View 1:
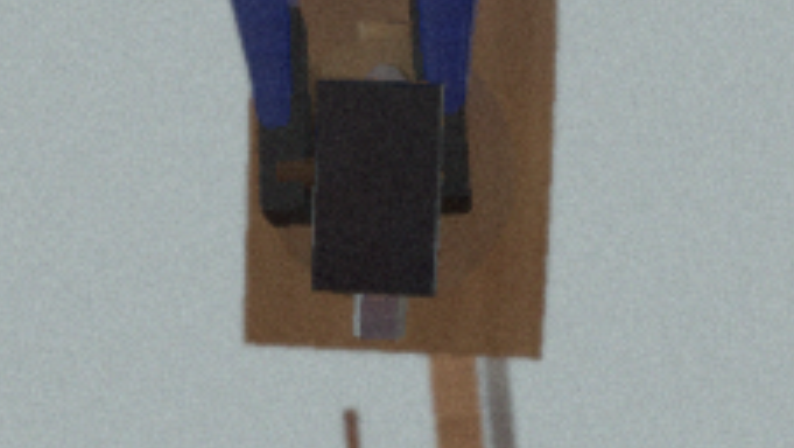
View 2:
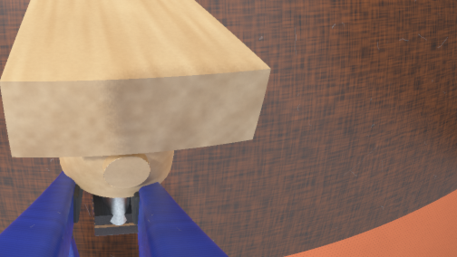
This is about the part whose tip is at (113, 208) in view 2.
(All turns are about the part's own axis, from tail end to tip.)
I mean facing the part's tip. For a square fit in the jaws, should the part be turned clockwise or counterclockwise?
Counterclockwise
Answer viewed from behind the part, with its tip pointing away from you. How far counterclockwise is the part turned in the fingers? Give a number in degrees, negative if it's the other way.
6
